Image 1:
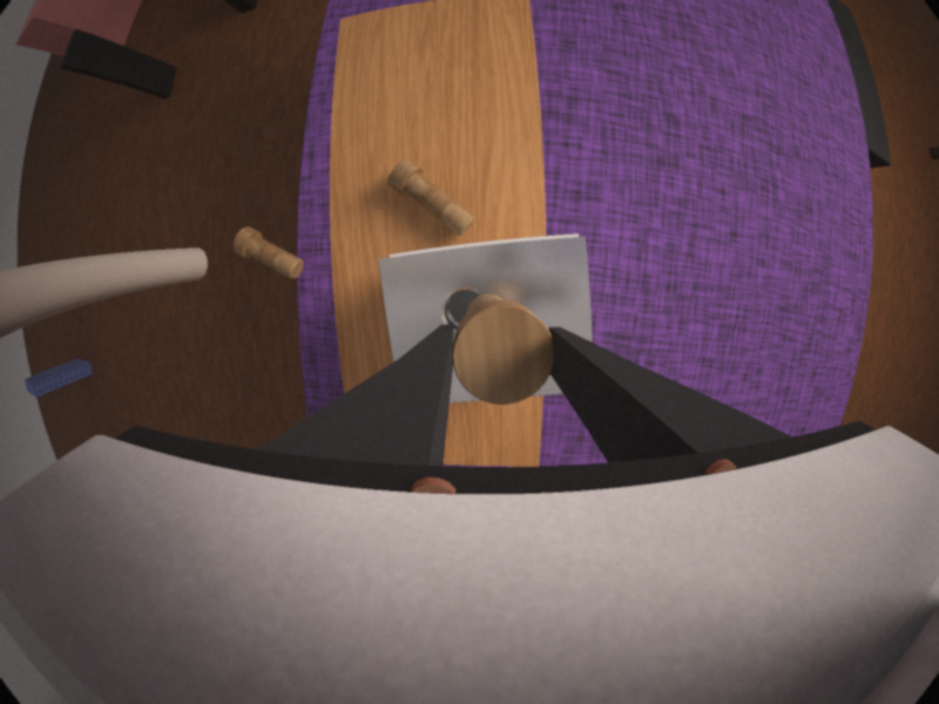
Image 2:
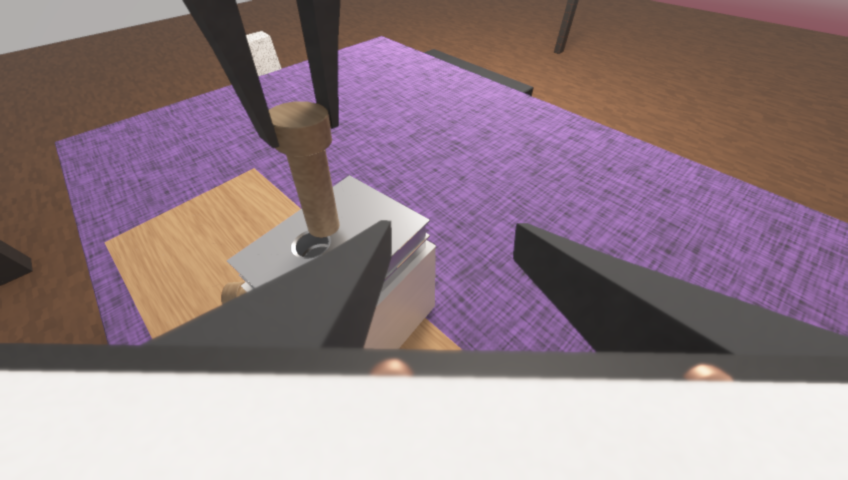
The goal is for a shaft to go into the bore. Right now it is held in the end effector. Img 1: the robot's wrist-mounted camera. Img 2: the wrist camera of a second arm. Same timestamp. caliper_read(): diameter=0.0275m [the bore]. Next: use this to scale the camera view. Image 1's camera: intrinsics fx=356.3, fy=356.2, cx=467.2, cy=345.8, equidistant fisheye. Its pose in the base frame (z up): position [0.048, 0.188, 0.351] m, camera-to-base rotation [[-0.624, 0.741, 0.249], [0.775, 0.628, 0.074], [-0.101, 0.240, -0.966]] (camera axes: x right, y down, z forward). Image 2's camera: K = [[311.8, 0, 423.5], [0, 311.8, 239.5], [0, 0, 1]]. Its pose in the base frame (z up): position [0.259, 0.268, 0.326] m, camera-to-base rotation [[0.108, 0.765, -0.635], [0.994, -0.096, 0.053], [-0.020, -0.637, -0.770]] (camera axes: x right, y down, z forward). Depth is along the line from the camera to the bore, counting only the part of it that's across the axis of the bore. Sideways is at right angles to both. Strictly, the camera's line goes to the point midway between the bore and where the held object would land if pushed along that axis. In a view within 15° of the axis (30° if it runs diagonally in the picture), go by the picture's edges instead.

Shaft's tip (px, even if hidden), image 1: (487, 314)
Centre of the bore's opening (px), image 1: (465, 311)
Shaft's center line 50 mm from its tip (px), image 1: (494, 330)
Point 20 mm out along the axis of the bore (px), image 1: (461, 316)
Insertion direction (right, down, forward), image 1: [0.10, -0.24, 0.97]
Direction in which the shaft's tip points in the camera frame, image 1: [-0.01, -0.24, 0.97]
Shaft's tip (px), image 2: (324, 228)
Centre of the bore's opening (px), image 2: (311, 243)
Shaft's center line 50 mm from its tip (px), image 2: (312, 177)
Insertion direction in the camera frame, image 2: [0.02, 0.64, 0.77]
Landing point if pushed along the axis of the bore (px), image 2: (326, 234)
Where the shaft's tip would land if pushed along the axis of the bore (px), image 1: (488, 312)
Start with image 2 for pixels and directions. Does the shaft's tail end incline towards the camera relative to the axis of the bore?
No
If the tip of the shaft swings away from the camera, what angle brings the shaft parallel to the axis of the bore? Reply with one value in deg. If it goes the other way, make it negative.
2
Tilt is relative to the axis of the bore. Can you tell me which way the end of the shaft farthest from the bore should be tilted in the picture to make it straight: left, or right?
Left
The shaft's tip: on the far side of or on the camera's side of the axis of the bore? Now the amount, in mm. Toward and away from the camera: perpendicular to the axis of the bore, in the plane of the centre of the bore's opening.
Far side, 3.6 mm
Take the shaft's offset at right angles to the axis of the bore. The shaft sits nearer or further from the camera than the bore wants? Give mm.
Further, 3.6 mm.
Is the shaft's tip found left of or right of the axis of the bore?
Right
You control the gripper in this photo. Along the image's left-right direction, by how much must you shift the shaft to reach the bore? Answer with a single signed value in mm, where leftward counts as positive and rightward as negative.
+14.1 mm
